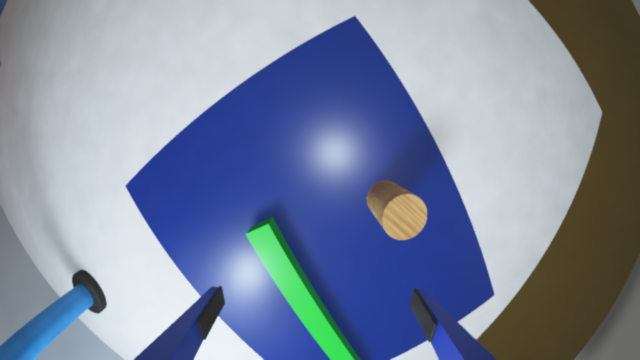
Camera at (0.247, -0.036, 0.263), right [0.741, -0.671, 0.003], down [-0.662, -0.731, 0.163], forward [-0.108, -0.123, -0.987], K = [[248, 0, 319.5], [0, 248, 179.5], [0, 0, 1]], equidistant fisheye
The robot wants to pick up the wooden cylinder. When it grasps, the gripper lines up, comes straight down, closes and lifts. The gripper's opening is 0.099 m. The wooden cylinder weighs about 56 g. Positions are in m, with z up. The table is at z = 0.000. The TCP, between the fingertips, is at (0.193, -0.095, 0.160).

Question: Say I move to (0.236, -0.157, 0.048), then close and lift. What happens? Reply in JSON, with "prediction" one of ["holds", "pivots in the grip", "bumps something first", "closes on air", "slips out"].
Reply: {"prediction": "closes on air"}

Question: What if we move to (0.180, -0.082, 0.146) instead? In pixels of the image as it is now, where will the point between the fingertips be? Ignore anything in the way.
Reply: (285, 285)

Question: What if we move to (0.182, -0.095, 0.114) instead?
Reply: (305, 270)
